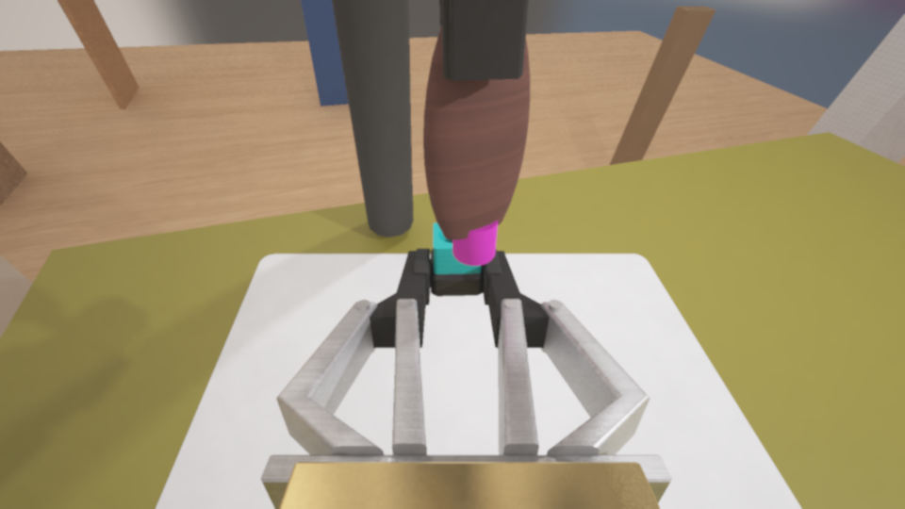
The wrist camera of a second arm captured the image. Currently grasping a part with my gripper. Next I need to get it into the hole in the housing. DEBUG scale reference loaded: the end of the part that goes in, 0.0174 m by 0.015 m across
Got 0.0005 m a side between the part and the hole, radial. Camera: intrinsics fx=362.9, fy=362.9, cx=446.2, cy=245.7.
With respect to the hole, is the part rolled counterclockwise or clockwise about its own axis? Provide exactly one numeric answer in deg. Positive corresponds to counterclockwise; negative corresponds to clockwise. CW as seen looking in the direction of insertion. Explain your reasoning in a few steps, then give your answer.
Across its tip, its midline runs from (457, 260) to (489, 246)
Matched to the hole, that would run from (453, 253) to (493, 252)
So it's rolled about 32° counterclockwise
Answer: 32

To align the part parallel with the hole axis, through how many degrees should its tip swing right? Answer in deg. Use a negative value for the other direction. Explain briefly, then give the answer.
Tip at (473, 252)
50 mm back along its center line: (480, 106)
If it were straight, that would be at (479, 101)
The difference has a component of 0.2 px left
At about 3.59 px/mm, that's 0.2 / 3.59 = 0.1 mm
Its rear end leans asin(0.1 / 50) = 0° that way
Answer: 0

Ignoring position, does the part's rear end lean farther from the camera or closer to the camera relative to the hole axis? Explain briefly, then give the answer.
Tip at (473, 252)
50 mm back along its center line: (480, 106)
If it were straight, that would be at (479, 101)
The difference has a component of 3.4 px closer to the camera
At about 0.5 px/mm, that's 3.4 / 0.5 = 6.8 mm
Its rear end leans asin(6.8 / 50) = 8° that way, so its tip points farther from the camera
Answer: Closer

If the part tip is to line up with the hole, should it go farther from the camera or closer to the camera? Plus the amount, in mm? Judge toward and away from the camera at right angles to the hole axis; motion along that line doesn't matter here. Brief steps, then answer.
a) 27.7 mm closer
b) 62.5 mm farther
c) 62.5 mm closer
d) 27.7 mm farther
Tip at (473, 252), hole at (456, 234)
Gap along the axis ≈ 7.0 mm
Pushed straight in, it lands at (473, 269)
Its miss has a component of 34.4 px closer to the camera
Scale that way ≈ 1.24 px/mm
Offset = 34.4 / 1.24 = 27.7 mm
Answer: d
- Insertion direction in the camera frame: [0.00, 0.88, 0.48]
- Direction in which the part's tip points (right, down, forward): [0.01, 0.80, 0.59]
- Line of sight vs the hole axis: 63°
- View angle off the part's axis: 53°
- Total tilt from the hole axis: 8°
